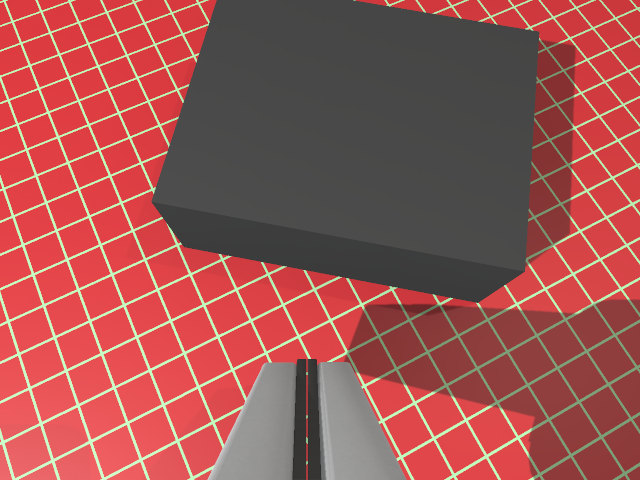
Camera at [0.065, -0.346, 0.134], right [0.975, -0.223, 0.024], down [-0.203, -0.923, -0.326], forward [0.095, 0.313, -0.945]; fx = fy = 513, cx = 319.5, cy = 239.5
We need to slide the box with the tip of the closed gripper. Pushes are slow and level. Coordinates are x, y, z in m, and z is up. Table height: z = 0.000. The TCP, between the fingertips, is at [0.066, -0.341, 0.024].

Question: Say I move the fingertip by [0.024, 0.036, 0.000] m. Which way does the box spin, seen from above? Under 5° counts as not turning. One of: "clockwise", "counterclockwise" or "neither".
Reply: counterclockwise
